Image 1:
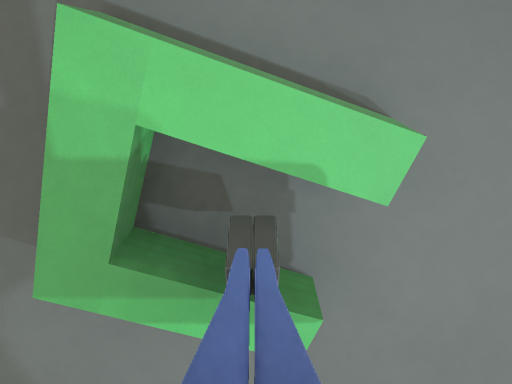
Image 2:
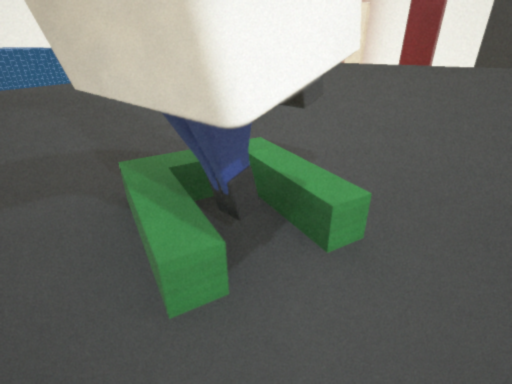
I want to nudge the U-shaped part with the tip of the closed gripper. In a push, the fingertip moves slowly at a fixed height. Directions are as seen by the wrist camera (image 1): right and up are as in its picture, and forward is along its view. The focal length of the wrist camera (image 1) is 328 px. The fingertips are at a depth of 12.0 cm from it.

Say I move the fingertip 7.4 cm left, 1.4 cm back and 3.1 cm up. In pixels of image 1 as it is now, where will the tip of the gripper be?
(22, 138)

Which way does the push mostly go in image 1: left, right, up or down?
left

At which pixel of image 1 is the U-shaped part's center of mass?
(191, 202)

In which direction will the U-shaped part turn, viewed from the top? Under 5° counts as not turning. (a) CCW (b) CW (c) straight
c

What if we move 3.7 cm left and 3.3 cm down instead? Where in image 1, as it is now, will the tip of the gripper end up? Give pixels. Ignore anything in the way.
(151, 321)
